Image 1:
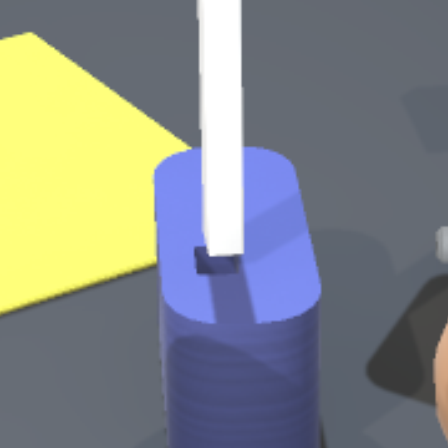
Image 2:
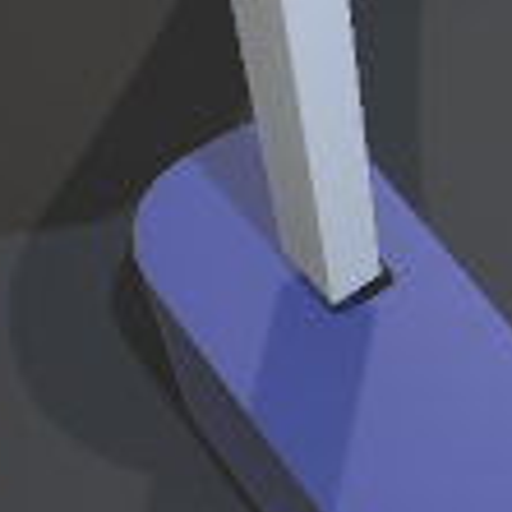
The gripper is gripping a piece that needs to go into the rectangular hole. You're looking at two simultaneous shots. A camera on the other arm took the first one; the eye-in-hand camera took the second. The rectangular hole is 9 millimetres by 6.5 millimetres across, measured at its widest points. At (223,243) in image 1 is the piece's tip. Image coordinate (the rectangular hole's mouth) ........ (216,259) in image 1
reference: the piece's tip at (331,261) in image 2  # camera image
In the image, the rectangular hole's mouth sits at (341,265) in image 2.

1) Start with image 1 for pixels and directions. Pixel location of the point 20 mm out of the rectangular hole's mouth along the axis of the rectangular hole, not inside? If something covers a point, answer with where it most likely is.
(214,143)

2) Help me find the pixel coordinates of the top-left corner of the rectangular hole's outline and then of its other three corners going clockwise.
(193,246), (235,244), (239,273), (196,275)

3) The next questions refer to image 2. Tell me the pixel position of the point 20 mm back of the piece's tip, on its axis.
(309,125)

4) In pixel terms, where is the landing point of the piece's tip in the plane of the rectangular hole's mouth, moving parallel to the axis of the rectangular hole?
(333,276)

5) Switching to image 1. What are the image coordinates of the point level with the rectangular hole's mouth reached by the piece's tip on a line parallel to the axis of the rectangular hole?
(223,257)

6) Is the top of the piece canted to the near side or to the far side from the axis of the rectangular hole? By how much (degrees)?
0.0 degrees

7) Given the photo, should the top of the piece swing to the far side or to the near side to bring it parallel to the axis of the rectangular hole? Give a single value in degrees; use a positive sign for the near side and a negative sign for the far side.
0.0
